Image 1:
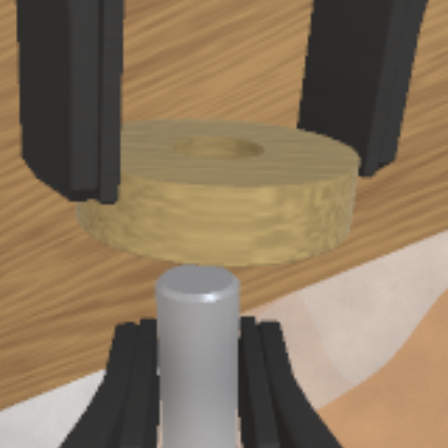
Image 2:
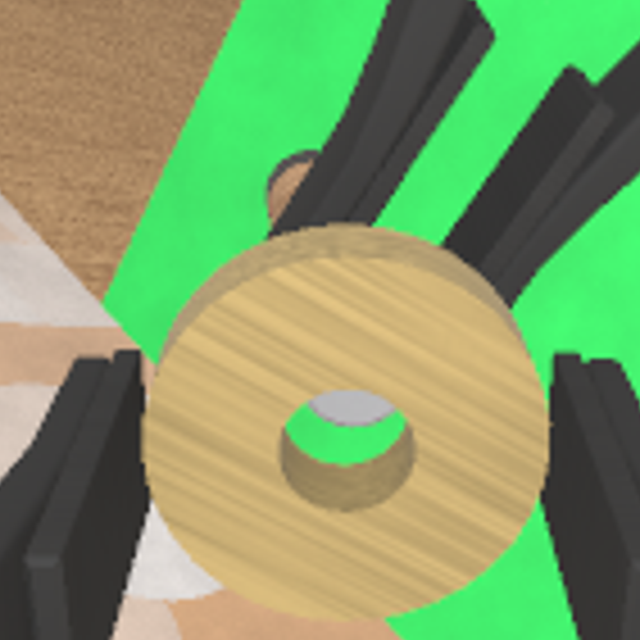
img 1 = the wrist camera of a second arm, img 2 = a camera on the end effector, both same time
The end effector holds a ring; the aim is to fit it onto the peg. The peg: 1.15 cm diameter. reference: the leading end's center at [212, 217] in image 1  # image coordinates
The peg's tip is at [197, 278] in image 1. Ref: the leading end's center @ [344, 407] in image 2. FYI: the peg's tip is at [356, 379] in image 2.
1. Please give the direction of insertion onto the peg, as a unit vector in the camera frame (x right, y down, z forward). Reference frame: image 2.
[-0.09, -0.45, 0.89]
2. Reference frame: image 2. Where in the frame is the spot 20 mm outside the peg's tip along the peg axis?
[379, 472]
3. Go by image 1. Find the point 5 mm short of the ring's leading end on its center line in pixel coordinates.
[215, 179]
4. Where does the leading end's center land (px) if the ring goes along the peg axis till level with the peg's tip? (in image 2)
[336, 371]
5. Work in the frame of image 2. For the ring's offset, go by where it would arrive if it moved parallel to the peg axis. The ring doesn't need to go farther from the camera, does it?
Yes, it does.
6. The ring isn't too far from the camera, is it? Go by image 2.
No, it isn't.
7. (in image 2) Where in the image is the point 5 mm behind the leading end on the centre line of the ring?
[346, 431]
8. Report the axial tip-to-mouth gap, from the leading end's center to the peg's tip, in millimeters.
9 mm
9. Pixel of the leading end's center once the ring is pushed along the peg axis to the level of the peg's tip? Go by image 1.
[212, 277]
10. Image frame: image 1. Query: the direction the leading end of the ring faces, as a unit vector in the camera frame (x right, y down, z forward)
[-0.04, 0.88, 0.48]
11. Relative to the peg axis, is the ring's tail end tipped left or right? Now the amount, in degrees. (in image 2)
left, 4°
